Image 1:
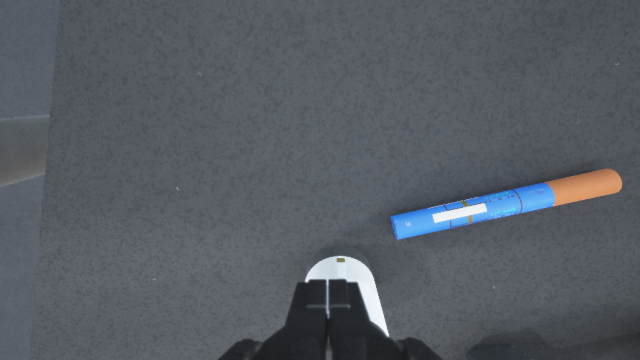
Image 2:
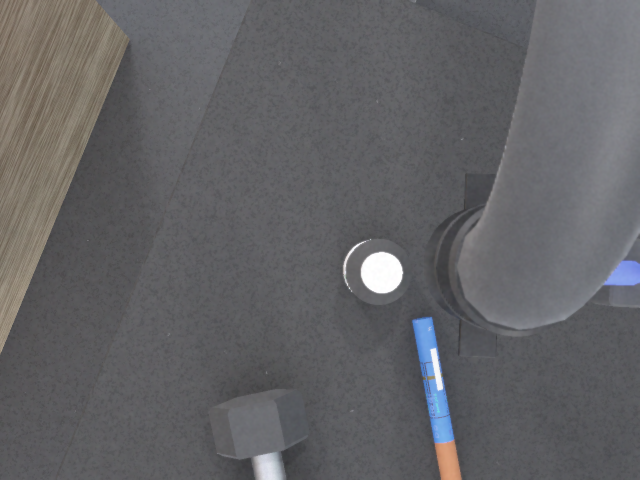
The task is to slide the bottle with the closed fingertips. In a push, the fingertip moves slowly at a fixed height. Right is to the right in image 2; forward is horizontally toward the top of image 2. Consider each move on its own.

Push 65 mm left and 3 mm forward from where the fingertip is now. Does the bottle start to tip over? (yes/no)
yes

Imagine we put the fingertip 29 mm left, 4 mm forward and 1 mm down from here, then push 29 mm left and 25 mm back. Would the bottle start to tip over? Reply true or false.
true

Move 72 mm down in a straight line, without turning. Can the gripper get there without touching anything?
Yes
